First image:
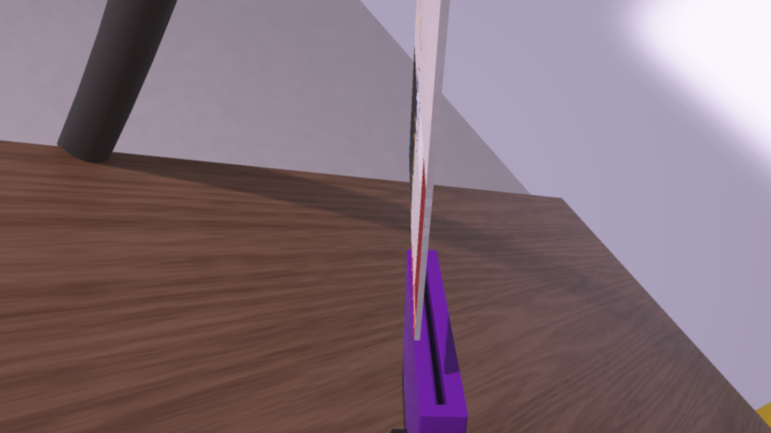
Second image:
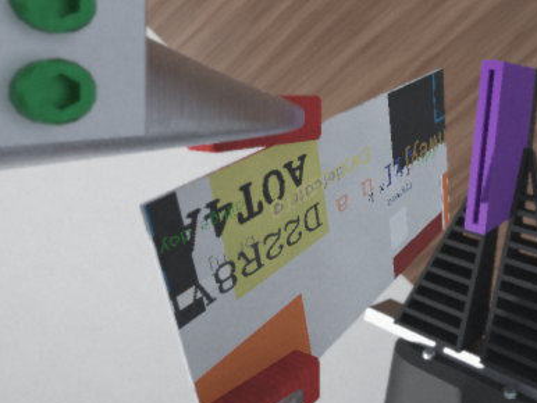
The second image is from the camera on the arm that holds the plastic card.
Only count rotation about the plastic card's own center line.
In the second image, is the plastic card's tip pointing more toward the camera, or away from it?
Away

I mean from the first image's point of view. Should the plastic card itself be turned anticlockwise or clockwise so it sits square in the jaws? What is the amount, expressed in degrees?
Anticlockwise, 7 deg

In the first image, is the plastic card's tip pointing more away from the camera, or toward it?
Away
